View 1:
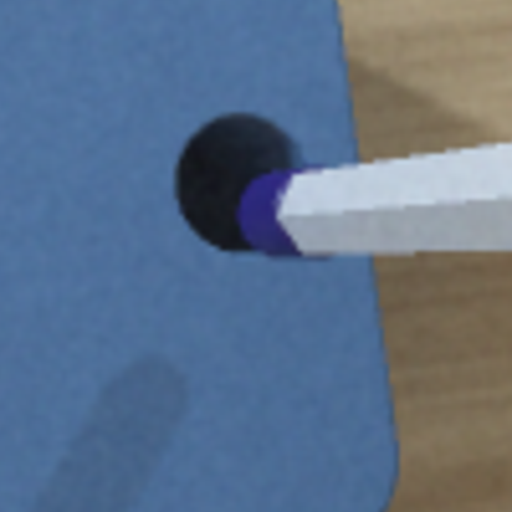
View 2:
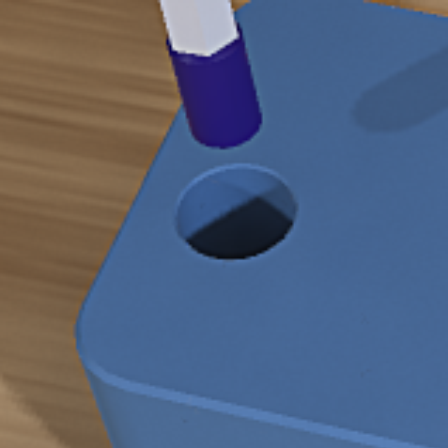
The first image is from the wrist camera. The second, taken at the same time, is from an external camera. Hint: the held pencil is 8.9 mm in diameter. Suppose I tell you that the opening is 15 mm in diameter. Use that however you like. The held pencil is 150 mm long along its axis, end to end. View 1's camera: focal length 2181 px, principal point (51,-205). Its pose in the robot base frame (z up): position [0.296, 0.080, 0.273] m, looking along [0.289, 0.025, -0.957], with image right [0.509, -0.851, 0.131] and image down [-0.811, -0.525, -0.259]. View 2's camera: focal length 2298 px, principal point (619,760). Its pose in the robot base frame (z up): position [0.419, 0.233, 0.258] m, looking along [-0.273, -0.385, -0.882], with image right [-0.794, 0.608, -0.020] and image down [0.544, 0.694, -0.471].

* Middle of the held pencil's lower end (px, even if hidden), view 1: (277,215)
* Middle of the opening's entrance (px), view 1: (243,184)
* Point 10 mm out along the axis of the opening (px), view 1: (264,176)
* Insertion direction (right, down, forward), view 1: [-0.13, 0.26, 0.96]
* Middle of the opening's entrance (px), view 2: (235,211)
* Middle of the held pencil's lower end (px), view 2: (227,128)
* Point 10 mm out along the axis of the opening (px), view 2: (221,155)
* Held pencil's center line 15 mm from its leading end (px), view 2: (202,31)
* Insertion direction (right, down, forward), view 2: [0.02, 0.47, 0.88]
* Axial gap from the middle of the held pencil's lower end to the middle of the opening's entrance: 10.0 mm
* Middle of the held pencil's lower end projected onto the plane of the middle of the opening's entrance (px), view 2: (240,185)
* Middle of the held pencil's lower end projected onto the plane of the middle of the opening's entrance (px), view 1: (256,222)
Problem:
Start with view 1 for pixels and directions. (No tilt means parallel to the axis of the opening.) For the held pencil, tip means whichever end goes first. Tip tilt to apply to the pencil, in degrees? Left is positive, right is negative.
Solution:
-3°
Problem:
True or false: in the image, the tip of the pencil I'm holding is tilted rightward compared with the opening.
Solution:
False
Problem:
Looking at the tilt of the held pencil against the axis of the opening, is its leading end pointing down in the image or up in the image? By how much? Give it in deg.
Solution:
Up, 3°
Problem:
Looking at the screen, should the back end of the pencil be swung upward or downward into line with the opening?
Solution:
upward
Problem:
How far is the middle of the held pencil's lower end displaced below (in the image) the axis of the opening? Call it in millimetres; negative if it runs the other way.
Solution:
4.1
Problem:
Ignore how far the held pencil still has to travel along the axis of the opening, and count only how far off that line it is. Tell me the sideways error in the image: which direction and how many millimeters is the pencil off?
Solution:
Right, 1.3 mm
